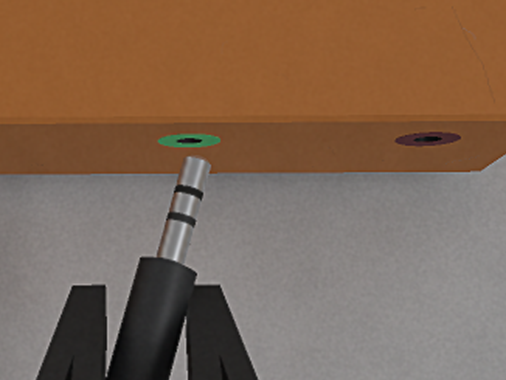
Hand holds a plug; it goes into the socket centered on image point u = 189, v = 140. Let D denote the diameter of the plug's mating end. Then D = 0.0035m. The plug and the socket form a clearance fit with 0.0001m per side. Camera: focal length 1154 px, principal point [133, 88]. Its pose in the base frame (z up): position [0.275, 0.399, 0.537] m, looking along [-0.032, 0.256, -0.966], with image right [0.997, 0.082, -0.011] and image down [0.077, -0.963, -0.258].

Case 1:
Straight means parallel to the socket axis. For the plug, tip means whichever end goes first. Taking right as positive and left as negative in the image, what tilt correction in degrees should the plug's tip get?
-16°
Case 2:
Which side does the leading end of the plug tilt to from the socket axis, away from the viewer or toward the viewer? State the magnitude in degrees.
Away, 7°
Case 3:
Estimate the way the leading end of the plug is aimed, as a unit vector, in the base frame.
[0.19, 0.98, -0.10]
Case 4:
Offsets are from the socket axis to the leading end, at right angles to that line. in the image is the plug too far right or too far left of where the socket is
too far right
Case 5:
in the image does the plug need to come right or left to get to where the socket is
left
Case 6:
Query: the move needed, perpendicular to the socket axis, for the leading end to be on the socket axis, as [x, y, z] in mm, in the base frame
[-0.2, 0.0, -21.6]
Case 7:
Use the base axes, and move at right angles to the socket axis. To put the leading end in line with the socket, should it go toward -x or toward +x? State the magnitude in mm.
-x, 0.2 mm
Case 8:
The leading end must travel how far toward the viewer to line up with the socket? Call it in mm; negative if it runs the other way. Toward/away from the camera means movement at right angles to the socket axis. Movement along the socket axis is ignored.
-21.5
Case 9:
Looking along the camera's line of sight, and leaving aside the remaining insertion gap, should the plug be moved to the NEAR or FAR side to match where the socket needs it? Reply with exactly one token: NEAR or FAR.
FAR
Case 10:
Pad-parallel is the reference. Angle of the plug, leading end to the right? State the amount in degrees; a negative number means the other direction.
+16
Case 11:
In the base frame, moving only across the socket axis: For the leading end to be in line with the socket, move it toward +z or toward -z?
-z
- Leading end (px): [198, 158]
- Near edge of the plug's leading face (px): [198, 155]
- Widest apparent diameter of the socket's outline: 26 px
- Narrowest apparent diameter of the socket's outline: 6 px
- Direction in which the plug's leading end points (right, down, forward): [0.27, -0.90, 0.34]
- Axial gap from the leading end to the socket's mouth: 7.0 mm
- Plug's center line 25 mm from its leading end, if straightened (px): [202, 366]
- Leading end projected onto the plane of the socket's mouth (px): [197, 103]
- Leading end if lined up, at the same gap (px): [189, 188]
